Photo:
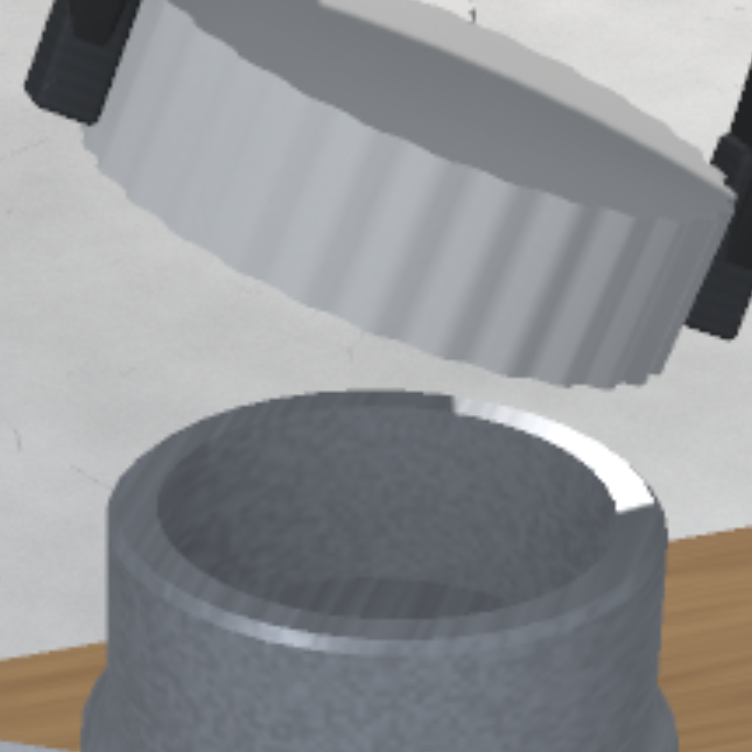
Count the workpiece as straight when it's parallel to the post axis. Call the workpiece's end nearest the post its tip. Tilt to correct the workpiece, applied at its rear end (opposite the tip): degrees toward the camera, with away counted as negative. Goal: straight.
8°
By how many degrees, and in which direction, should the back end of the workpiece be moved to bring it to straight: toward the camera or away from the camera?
8°, toward the camera
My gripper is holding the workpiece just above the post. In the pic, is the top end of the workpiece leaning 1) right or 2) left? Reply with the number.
1
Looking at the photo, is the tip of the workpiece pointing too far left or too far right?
It's pointing too far left.
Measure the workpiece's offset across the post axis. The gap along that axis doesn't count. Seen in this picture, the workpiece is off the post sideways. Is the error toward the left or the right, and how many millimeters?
Toward the left, 1.9 mm
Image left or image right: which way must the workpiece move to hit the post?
Image right
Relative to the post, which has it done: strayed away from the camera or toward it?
away
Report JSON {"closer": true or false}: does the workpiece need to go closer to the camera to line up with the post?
{"closer": true}
